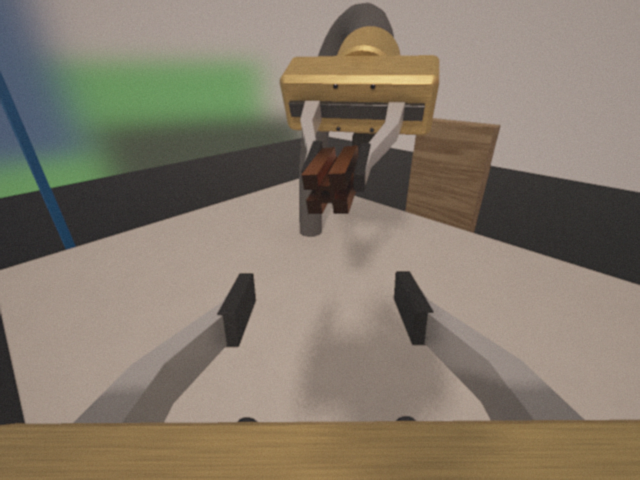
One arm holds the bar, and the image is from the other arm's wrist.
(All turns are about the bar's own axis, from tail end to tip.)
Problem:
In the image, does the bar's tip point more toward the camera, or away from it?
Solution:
toward
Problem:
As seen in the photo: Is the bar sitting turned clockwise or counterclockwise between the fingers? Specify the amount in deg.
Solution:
7 degrees counterclockwise
